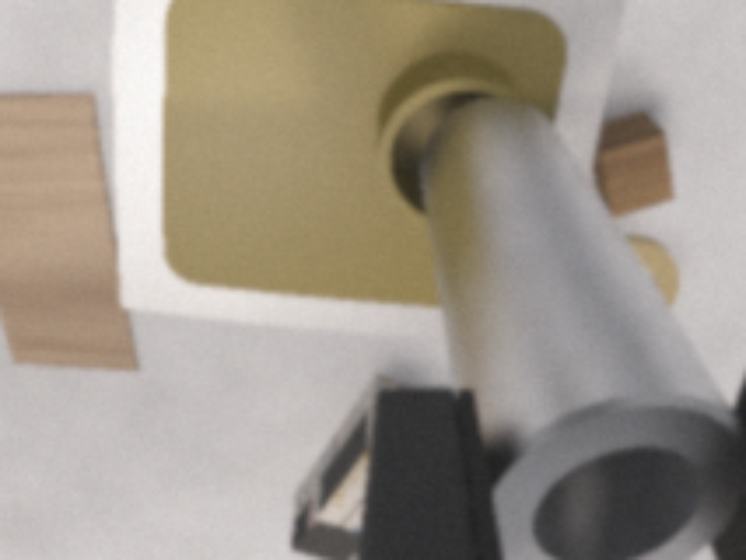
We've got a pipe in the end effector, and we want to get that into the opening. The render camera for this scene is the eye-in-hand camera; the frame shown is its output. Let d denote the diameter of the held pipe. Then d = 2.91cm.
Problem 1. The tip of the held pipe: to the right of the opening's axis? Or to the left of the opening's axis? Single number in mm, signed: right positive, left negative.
+5.2
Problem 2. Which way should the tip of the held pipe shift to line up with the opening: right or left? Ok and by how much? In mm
Left, 5.2 mm
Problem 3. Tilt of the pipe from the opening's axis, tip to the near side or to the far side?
Far side
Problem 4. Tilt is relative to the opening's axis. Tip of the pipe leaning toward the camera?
No
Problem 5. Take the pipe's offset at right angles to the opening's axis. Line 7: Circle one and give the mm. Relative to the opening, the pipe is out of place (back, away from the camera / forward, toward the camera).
Back, away from the camera, 2.6 mm
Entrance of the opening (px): (463, 159)
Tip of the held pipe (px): (493, 167)
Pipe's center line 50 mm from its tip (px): (541, 294)
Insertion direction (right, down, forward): [0.00, -0.36, 0.93]
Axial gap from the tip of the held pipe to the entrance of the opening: 2.3 mm
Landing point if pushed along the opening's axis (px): (491, 162)
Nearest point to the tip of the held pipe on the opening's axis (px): (464, 164)
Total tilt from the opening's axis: 3°
